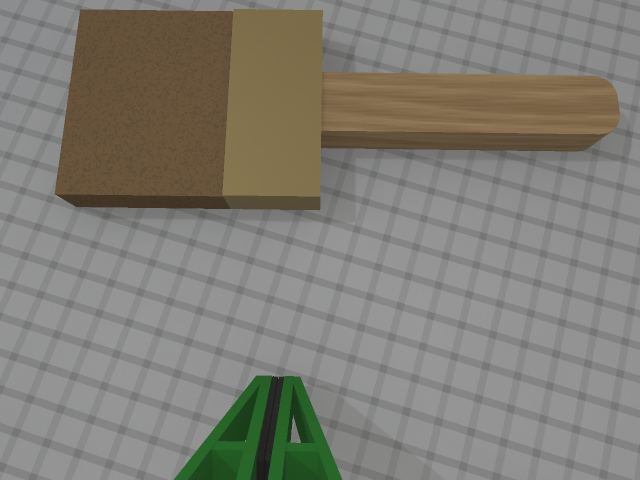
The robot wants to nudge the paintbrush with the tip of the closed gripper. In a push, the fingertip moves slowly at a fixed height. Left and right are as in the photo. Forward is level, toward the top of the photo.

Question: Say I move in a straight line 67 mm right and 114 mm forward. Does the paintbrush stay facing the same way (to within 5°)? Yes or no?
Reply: No

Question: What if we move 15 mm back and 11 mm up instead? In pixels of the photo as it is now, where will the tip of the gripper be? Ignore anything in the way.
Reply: (273, 465)
